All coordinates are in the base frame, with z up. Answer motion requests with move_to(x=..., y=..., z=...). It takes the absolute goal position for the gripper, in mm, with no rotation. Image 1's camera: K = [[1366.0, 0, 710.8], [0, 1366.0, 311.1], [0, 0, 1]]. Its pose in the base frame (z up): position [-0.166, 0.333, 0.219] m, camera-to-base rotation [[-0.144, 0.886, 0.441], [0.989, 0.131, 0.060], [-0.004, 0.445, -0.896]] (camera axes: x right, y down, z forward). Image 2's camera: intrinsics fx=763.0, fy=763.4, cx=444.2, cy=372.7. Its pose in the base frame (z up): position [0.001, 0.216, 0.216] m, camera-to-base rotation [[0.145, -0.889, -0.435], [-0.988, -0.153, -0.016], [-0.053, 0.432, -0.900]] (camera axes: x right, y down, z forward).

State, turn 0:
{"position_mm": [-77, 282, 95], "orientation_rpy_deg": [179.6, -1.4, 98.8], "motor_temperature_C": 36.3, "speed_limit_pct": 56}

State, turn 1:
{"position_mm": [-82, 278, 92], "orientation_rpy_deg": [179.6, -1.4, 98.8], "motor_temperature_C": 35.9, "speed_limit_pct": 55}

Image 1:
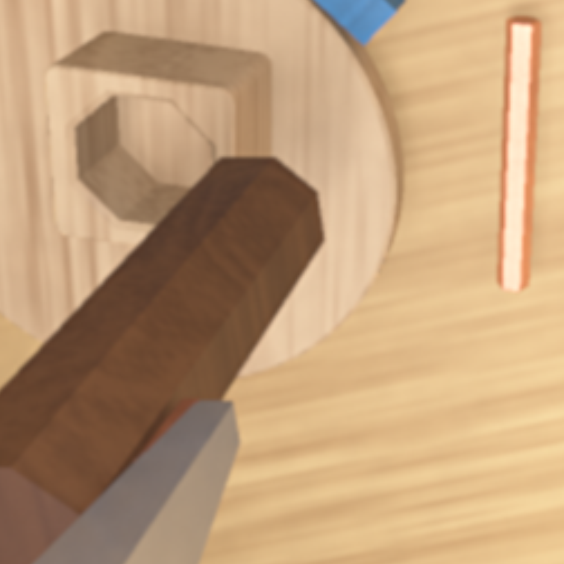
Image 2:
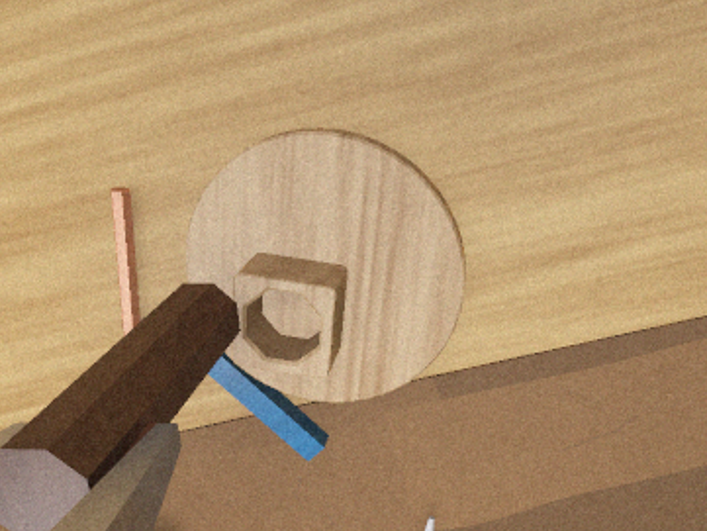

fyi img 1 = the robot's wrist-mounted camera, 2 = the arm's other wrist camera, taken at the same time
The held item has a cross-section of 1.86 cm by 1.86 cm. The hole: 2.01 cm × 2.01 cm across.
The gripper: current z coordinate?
92 mm

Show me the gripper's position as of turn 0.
[-77, 282, 95]

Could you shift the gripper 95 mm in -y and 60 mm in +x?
move_to(x=-22, y=183, z=92)
